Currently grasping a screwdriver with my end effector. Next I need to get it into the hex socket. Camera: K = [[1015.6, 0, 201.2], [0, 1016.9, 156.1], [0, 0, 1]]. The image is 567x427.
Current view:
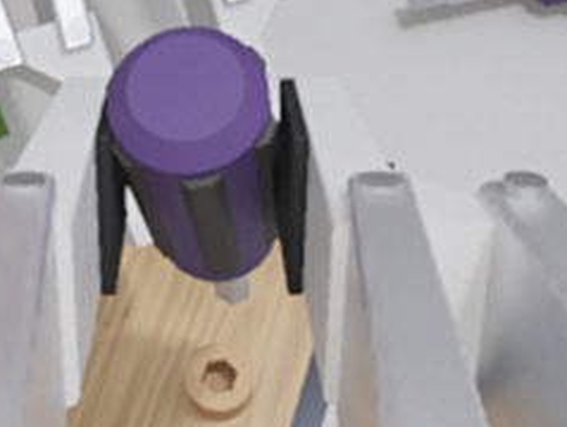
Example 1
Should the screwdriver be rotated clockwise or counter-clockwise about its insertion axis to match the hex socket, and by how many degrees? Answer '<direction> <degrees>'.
clockwise 19
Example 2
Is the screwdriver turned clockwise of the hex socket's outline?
No.
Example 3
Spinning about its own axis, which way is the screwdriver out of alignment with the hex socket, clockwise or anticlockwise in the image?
It's out anticlockwise.
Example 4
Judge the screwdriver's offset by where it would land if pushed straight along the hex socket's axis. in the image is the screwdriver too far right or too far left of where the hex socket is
too far right
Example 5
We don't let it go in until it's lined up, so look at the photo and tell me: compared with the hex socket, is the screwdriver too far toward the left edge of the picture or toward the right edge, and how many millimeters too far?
Toward the right edge, 2.8 mm
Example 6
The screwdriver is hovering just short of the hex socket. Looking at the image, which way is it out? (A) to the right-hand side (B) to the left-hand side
A
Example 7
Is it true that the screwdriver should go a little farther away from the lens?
No
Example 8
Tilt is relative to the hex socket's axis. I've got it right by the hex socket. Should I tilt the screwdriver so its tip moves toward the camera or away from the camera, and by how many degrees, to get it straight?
Tip toward the camera, 6°
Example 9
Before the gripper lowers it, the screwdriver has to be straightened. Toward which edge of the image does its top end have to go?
Right
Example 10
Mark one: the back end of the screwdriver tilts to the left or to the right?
left
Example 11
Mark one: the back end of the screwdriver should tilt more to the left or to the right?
right
